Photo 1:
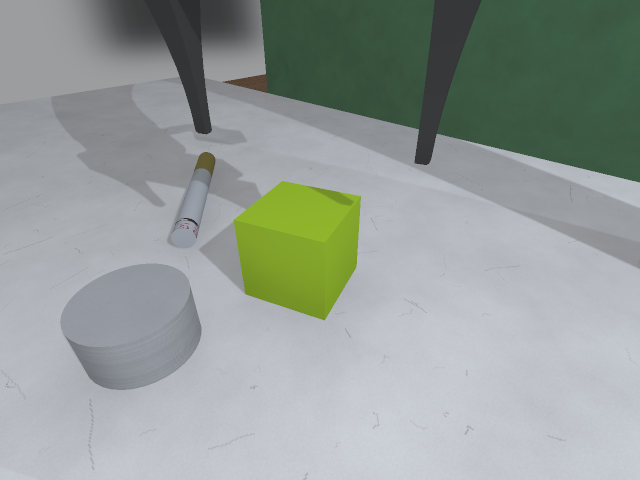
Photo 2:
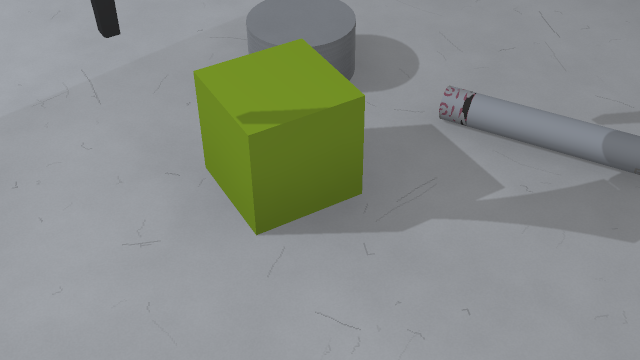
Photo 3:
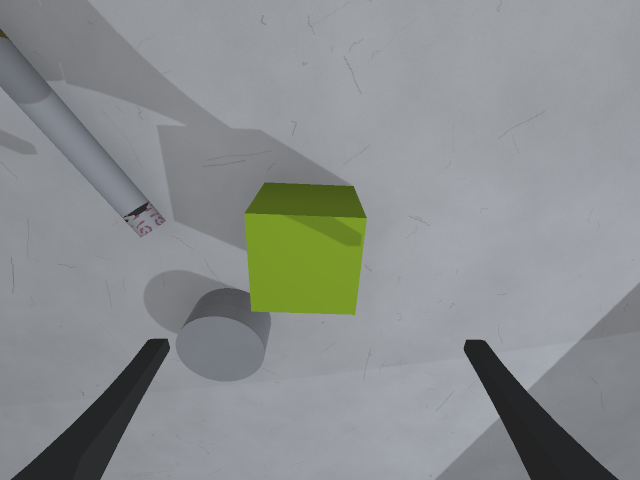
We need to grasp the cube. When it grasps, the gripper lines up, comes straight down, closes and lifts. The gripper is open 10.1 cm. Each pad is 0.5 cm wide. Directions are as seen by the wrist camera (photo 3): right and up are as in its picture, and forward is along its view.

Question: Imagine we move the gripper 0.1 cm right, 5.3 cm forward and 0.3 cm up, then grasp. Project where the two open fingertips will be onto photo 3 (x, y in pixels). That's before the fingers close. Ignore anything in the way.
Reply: [223, 302] and [416, 303]

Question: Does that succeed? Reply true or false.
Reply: false
